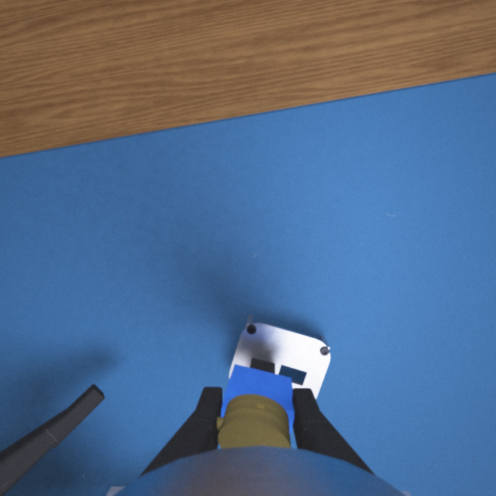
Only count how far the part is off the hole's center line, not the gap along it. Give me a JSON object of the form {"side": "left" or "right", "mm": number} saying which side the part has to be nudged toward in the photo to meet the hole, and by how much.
{"side": "right", "mm": 18.6}
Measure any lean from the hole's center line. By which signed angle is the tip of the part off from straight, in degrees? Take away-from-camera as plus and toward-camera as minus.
+7°
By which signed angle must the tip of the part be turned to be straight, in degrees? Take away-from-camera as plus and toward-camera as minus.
-7°
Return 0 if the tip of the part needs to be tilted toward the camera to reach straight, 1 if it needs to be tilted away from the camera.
0
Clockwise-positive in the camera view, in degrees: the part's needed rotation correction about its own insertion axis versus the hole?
5°
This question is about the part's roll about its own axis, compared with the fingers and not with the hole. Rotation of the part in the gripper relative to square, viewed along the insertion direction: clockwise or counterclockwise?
Clockwise
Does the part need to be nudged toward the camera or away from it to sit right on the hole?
Away from it
